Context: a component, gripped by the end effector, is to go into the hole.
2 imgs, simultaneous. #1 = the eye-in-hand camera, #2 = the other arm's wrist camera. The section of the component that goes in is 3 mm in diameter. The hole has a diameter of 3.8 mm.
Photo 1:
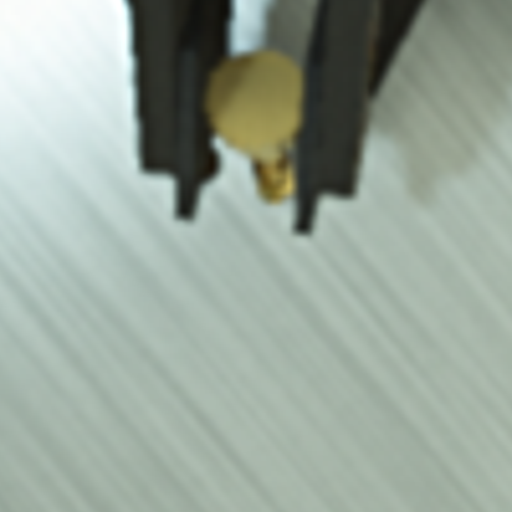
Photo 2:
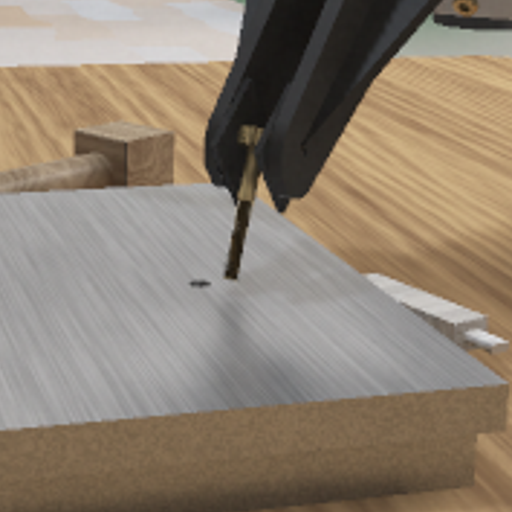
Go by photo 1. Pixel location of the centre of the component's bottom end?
(273, 187)
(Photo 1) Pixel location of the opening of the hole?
(199, 162)
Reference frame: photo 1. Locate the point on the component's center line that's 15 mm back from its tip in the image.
(265, 138)
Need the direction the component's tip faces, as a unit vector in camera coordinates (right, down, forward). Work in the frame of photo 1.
[-0.09, 0.33, 0.94]
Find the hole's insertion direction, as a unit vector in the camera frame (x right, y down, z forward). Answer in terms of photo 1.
[-0.04, -0.03, 1.00]
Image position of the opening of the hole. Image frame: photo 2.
(199, 283)
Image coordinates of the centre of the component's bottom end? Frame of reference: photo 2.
(230, 279)
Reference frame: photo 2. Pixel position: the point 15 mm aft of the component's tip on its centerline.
(247, 192)
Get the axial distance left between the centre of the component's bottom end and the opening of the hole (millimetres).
2.1
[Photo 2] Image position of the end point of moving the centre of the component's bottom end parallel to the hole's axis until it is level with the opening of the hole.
(229, 291)
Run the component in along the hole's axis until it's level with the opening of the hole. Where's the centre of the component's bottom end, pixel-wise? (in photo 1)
(276, 184)
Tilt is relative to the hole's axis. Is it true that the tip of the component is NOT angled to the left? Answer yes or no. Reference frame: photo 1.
no
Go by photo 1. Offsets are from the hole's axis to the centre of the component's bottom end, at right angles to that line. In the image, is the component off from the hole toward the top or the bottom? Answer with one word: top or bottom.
bottom
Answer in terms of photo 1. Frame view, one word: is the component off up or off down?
down
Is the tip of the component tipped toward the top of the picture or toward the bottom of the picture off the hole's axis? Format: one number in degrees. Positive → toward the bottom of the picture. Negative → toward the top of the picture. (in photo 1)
+21
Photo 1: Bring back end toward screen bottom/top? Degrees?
Toward screen bottom, 21°
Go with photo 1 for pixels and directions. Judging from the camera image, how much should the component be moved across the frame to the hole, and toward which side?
6.2 mm toward the left
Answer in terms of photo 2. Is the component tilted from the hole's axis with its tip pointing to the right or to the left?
Left
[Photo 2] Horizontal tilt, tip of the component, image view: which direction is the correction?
Right
